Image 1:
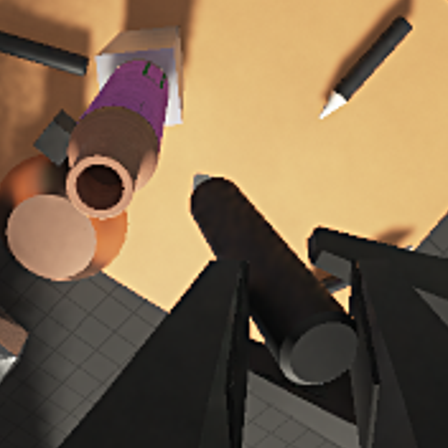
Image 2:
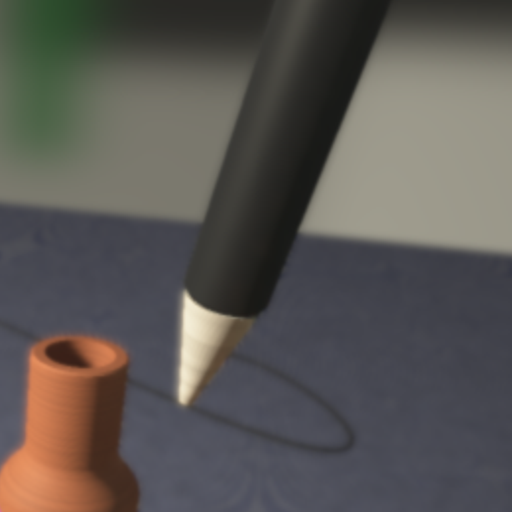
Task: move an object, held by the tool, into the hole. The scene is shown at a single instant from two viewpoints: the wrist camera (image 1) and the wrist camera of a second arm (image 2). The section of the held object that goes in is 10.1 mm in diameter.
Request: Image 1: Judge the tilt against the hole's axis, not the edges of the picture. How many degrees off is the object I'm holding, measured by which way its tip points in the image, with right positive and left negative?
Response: -11°
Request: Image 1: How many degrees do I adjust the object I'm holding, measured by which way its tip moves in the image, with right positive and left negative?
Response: 11°
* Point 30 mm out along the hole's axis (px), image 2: (96,163)
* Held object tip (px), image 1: (198,177)
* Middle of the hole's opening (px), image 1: (99,187)
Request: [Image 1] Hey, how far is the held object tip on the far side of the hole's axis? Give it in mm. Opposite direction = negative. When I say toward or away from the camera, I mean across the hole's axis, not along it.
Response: -8
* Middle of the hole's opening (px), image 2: (80,353)
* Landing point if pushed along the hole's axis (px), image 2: (184,410)
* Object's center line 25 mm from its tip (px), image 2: (246,236)
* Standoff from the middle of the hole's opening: 1 mm
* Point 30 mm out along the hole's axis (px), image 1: (78,245)
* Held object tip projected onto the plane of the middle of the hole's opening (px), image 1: (197,175)
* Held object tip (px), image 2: (186,401)
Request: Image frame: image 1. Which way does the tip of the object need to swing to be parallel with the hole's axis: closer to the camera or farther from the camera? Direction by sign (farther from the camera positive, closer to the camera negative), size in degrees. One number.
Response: -4
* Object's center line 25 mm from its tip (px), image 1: (225,216)
